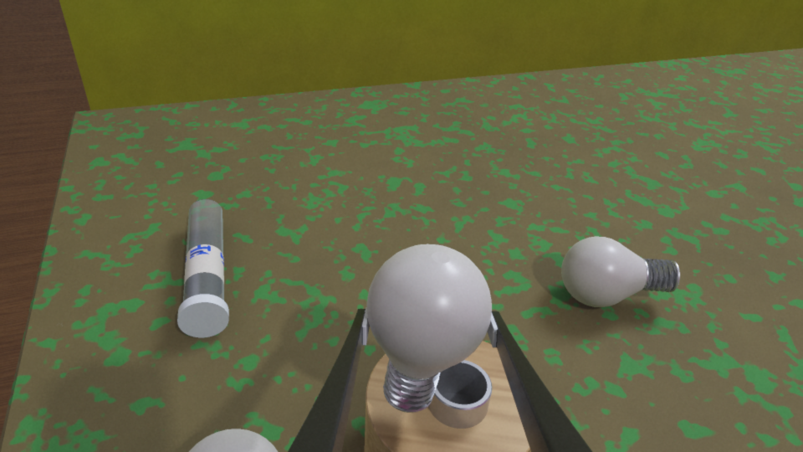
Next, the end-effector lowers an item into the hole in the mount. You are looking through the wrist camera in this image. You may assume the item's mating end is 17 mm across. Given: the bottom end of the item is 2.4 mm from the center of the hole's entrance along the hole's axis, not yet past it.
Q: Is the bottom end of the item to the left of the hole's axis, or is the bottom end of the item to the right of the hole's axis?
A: left
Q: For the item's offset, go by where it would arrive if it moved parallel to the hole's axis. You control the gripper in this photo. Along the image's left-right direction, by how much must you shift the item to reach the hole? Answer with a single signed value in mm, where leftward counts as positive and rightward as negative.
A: -17 mm
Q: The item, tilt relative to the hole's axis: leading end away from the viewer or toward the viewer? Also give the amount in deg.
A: toward, 3°
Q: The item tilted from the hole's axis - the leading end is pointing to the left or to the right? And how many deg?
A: left, 5°
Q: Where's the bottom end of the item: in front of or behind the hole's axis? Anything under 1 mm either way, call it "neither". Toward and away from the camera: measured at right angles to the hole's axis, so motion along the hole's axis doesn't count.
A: in front
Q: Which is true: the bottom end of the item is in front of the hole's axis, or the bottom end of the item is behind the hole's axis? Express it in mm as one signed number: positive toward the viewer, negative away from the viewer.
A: 10
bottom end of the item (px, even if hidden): (407, 392)
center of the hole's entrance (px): (461, 382)
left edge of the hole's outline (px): (435, 378)
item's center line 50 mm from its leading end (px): (436, 275)
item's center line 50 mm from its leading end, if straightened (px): (419, 277)
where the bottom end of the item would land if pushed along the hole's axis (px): (407, 397)
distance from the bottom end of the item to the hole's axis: 20 mm
